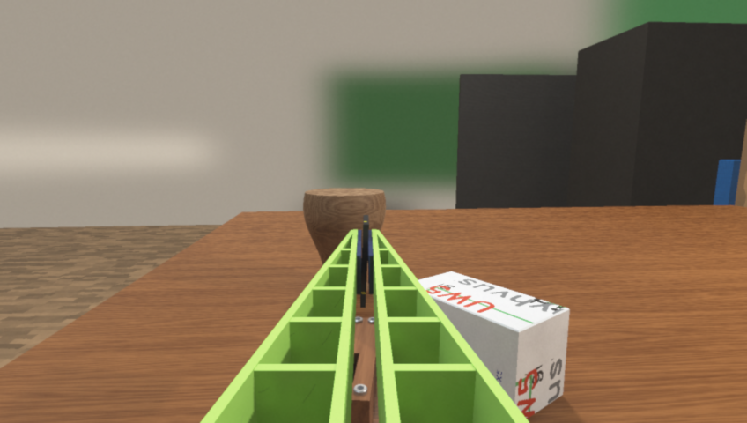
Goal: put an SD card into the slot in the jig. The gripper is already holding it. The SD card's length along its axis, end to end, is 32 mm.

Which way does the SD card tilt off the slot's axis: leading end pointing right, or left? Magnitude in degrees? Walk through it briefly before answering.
Leading end at (362, 297)
30 mm back along its center line: (365, 224)
If it were straight, that would be at (362, 224)
The difference has a component of 3.3 px right
At about 2.53 px/mm, that's 3.3 / 2.53 = 1.3 mm
Its top leans asin(1.3 / 30) = 2° that way, so its leading end points left
=> 2 degrees left
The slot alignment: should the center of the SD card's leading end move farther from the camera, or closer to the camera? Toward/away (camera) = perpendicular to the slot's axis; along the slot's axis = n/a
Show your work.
Leading end at (362, 297), slot at (353, 366)
Gap along the axis ≈ 34.1 mm
Pushed straight in, it lands at (363, 374)
Its miss has a component of 8.2 px closer to the camera
Scale that way ≈ 1.27 px/mm
Offset = 8.2 / 1.27 = 6.5 mm
=> farther
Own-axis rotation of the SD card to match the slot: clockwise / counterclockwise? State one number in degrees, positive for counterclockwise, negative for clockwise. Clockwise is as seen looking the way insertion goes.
-5
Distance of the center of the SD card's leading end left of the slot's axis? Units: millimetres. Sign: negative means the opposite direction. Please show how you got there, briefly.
Leading end at (362, 297), slot at (353, 366)
Gap along the axis ≈ 34.1 mm
Pushed straight in, it lands at (363, 374)
Its miss has a component of 9.8 px right
Scale that way ≈ 2.34 px/mm
Offset = 9.8 / 2.34 = 4.2 mm
=> -4.2
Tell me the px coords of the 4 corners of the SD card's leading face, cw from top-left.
(360, 287), (365, 287), (365, 307), (360, 307)
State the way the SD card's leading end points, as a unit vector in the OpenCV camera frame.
[-0.04, 0.99, 0.13]
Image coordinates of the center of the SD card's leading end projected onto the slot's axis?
(352, 291)
